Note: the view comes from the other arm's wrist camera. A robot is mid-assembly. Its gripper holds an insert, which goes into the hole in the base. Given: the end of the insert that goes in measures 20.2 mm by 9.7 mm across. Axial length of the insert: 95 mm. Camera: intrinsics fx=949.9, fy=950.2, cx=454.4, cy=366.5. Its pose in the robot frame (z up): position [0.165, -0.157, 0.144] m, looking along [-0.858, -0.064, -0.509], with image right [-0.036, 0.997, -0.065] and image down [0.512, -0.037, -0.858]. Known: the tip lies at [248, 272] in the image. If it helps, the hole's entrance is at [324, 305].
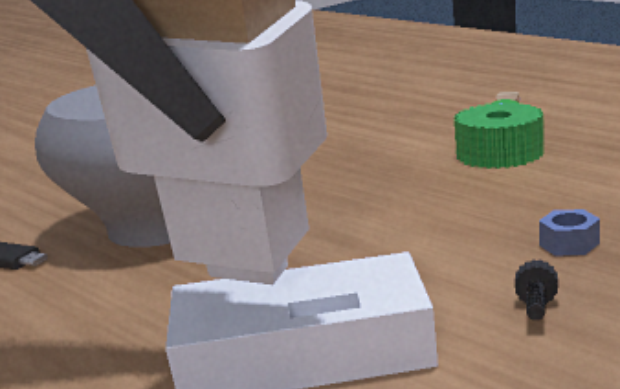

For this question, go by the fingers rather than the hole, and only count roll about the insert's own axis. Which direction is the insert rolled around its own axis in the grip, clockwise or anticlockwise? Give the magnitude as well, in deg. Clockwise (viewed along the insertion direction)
28° clockwise
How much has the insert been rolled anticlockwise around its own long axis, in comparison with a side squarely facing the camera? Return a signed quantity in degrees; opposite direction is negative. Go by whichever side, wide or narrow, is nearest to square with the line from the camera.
-31
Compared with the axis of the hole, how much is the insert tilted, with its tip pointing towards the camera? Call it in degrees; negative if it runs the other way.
-7
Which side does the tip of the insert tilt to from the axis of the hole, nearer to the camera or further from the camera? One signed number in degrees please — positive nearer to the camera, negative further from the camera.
-7
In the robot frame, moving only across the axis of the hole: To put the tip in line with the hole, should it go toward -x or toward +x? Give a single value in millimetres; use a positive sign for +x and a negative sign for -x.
-3
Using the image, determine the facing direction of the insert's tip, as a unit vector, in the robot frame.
[-0.12, -0.04, -0.99]
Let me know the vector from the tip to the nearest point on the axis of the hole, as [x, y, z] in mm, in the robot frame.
[-3.0, 19.5, 0.0]
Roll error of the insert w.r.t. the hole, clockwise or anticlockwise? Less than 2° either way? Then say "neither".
Clockwise
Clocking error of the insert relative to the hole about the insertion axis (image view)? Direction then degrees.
CW 28 deg
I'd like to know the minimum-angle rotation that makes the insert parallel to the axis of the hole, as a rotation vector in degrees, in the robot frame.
[2, -7, 0]
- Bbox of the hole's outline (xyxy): [287, 292, 361, 318]
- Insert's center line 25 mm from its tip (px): [233, 193]
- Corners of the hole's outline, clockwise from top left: [287, 303], [357, 292], [361, 307], [289, 318]
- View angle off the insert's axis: 59°
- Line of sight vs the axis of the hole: 64°
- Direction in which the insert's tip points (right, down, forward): [0.03, 0.79, 0.61]
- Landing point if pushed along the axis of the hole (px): [256, 312]
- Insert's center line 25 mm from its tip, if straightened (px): [232, 188]
